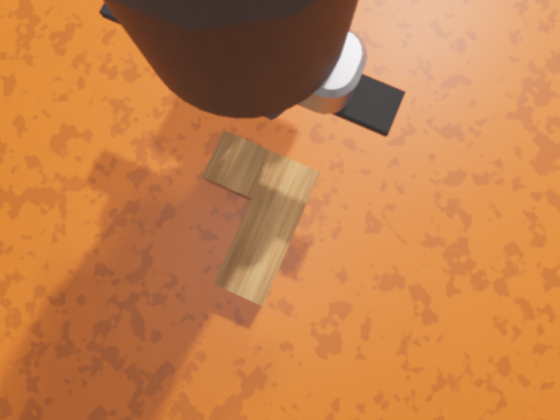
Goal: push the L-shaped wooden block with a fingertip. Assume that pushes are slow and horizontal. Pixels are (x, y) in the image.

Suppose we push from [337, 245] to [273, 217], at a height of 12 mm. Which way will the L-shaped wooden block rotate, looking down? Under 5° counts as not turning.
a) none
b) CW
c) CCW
a
